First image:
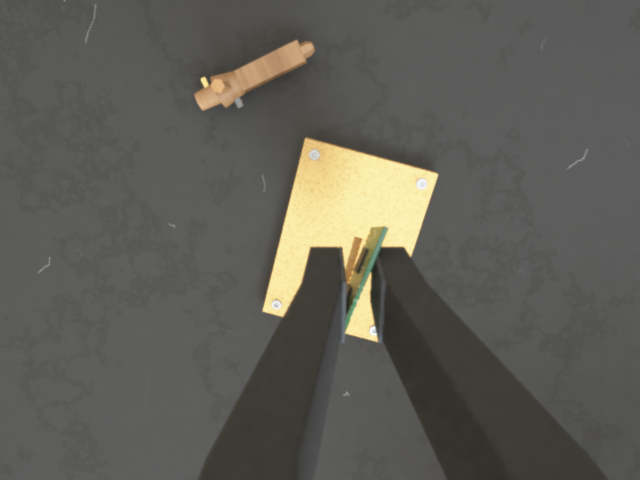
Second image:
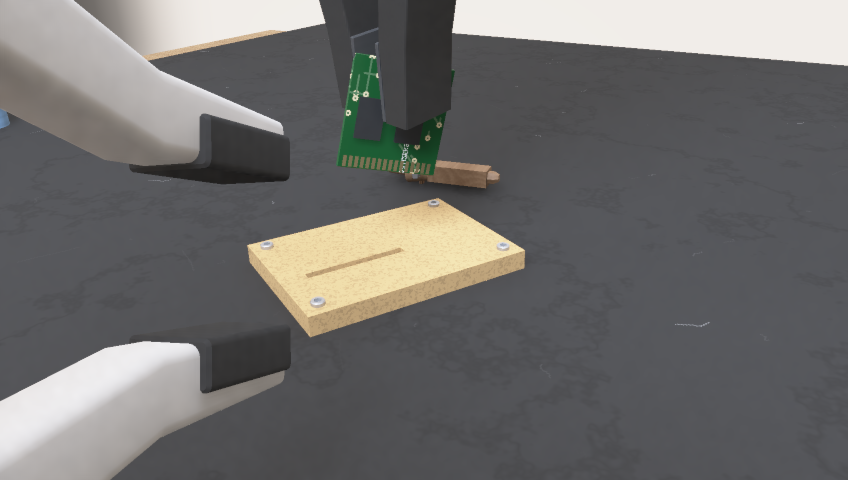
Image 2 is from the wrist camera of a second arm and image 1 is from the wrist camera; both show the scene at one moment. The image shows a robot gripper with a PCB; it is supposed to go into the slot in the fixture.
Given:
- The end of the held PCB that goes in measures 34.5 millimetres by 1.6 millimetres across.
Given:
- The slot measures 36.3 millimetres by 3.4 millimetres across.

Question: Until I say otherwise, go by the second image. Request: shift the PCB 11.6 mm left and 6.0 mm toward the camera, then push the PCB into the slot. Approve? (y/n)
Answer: No. Swing the PCB's tail end 13.0° left and 6.8° toward the camera, pivoting on its leading end. Turn it 7.4° counterclockwise, as seen from its tail end. Then make that move, and push it straight in.
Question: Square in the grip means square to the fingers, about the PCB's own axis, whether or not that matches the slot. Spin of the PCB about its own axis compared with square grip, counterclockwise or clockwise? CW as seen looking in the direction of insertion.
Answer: clockwise
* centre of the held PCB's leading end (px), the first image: (355, 270)
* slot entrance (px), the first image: (347, 275)
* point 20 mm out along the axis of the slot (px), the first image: (347, 291)
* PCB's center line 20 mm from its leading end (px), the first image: (360, 275)
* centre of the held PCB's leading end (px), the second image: (386, 170)
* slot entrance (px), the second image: (356, 261)
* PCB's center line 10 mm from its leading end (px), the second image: (391, 141)
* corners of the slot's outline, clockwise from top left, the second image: (305, 273), (400, 246), (405, 250), (308, 277)
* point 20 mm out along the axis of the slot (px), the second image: (353, 207)
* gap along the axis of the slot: 30.1 mm
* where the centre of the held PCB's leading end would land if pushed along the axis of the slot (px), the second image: (389, 251)
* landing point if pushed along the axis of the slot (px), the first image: (354, 248)
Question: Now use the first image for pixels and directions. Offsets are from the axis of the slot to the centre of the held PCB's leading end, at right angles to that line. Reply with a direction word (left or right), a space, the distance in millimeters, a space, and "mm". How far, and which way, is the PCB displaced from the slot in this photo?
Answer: right 3.4 mm
